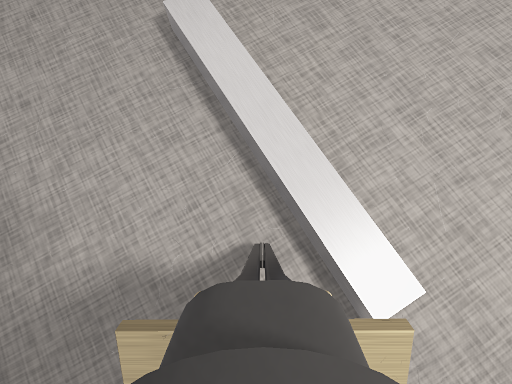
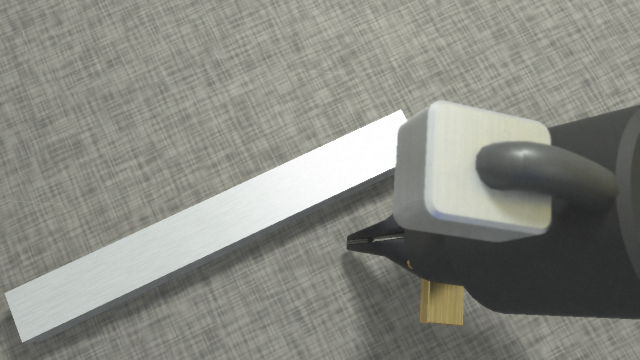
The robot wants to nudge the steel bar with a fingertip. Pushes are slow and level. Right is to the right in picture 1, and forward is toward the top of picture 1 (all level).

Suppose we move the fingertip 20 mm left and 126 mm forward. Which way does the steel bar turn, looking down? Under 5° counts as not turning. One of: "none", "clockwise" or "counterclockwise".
clockwise
